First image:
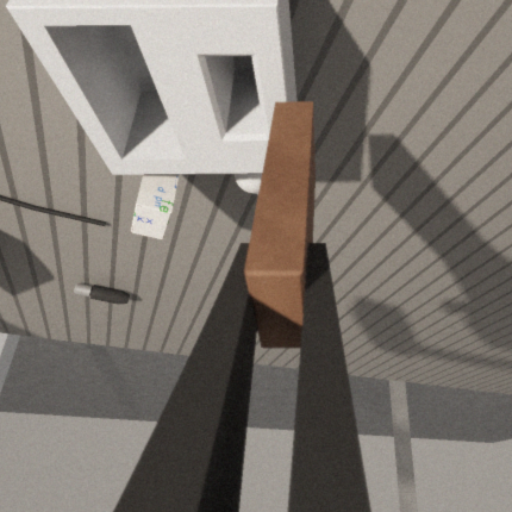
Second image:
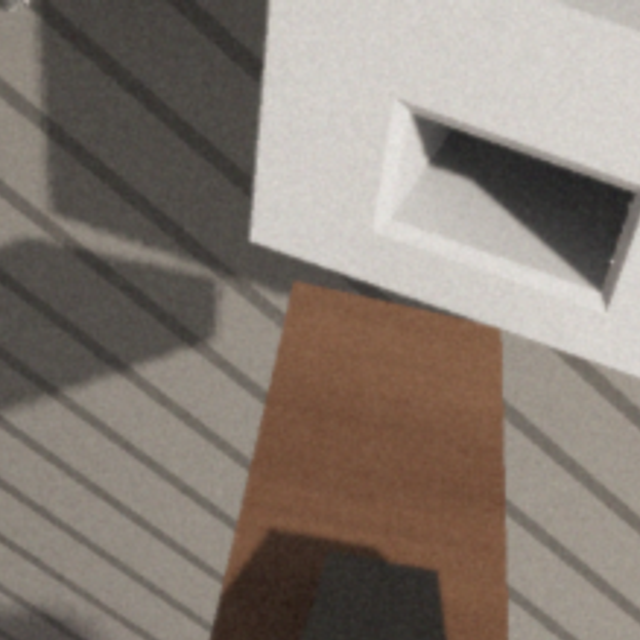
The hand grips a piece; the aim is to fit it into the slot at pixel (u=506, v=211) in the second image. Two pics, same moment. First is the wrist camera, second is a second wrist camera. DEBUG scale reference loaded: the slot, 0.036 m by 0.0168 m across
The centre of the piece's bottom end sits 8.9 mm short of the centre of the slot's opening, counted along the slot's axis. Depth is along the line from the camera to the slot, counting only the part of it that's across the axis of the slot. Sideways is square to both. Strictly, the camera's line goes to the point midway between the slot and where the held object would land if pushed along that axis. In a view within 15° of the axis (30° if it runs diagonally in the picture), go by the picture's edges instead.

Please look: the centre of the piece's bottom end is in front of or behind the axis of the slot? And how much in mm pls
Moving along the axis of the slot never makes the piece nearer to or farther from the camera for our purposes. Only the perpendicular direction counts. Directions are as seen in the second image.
25 mm behind

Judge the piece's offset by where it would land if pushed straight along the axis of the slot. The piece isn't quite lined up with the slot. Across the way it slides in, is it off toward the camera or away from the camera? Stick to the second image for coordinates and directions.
away

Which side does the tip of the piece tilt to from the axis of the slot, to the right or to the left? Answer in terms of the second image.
Left

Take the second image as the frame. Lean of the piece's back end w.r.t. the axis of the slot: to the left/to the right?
Right

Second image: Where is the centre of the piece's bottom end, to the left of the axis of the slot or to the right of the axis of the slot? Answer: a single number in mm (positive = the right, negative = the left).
-6

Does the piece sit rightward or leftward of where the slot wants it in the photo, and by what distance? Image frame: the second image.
Leftward, 6 mm
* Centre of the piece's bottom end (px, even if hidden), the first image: [297, 140]
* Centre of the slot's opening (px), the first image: [237, 101]
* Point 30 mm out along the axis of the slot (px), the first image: [230, 159]
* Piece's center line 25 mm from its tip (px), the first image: [293, 177]
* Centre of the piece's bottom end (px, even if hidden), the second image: [391, 341]
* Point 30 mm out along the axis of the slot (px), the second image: [459, 299]
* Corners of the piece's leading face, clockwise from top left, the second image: [299, 284], [495, 328], [477, 393], [290, 354]
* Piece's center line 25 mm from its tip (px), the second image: [382, 430]
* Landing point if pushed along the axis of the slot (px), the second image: [406, 315]
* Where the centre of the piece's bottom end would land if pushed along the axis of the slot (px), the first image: [297, 125]
